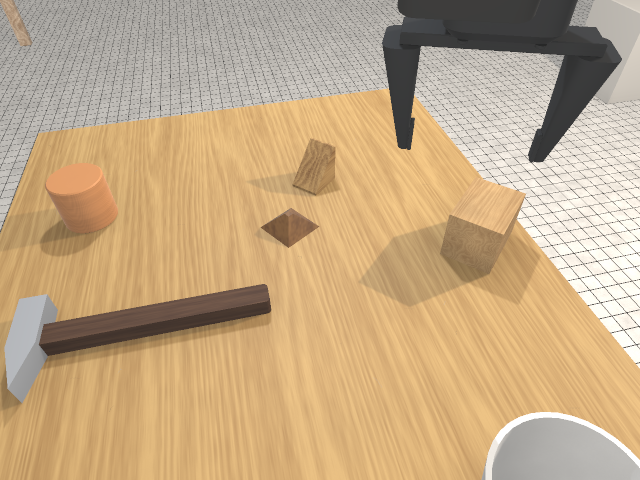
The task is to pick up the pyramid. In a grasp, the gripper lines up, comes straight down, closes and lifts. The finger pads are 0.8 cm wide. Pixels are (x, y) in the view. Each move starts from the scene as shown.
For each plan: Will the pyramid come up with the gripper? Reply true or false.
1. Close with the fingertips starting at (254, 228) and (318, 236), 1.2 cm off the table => false
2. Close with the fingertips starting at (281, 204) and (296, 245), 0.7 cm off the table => false
